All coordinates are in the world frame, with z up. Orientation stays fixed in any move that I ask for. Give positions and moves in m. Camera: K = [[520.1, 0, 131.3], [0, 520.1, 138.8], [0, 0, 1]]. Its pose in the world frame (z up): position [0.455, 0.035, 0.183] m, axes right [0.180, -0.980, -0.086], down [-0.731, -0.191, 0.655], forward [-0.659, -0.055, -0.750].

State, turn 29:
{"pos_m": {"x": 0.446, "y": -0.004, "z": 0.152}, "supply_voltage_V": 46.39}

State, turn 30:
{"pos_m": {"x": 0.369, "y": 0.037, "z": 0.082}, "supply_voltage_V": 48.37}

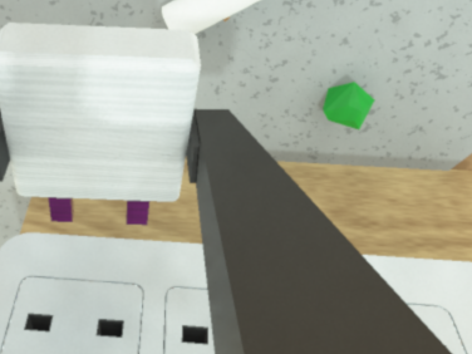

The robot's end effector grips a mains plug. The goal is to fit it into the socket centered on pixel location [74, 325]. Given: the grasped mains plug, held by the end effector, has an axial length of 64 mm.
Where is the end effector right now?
{"x": 0.369, "y": 0.037, "z": 0.082}
